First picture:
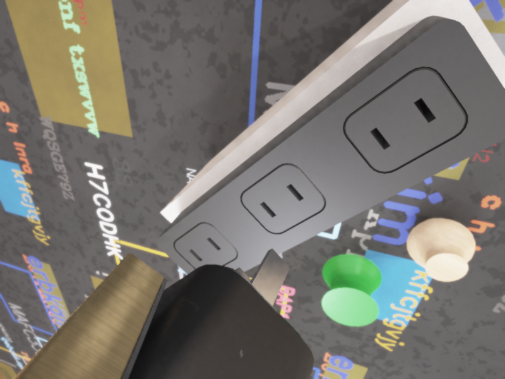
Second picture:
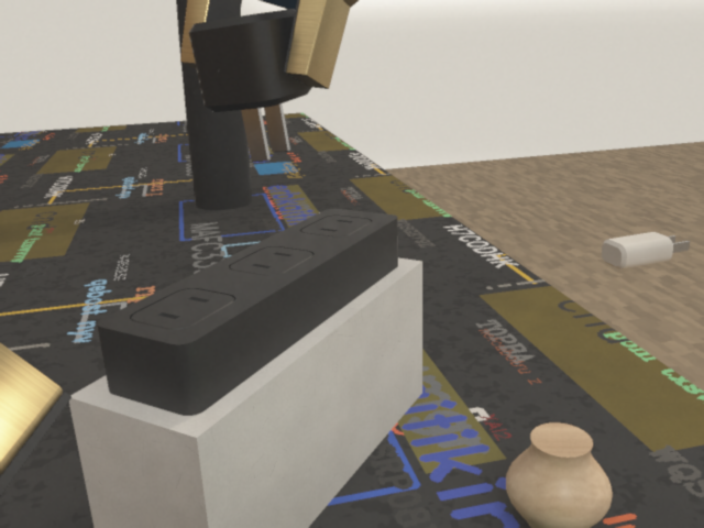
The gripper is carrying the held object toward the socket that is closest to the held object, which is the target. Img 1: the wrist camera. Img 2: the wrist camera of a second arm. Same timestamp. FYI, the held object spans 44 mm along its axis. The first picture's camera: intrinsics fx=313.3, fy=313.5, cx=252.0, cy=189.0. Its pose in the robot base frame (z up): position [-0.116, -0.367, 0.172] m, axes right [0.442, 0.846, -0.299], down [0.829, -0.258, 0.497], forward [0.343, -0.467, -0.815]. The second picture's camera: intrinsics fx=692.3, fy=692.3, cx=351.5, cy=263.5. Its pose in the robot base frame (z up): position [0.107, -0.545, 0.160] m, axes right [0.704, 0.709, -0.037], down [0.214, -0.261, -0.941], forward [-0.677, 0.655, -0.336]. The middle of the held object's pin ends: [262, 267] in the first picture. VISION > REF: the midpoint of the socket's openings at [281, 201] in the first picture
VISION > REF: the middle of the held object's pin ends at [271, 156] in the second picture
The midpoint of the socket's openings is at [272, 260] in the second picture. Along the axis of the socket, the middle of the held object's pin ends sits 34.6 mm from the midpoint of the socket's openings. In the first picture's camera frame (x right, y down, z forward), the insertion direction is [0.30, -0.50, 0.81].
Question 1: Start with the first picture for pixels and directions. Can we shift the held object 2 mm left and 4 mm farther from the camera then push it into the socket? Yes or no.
No. Swing the held object's back end 6° right, pivoting on its tip. Twist it 3° clockwise, as seen from its back end. Then make that move, and slide it straight in.
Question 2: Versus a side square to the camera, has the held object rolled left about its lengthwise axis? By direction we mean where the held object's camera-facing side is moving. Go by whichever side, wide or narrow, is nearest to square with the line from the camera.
No
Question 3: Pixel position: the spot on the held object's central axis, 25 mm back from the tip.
[211, 356]
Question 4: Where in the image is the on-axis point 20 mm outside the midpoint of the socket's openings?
[265, 237]
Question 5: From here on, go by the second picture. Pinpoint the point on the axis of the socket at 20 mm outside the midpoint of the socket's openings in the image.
[267, 202]
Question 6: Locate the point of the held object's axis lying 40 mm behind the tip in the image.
[247, 28]
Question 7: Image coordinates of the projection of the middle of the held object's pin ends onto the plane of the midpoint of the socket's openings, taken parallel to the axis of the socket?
[279, 256]
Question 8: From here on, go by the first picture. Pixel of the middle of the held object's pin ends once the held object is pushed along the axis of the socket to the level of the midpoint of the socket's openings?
[290, 195]
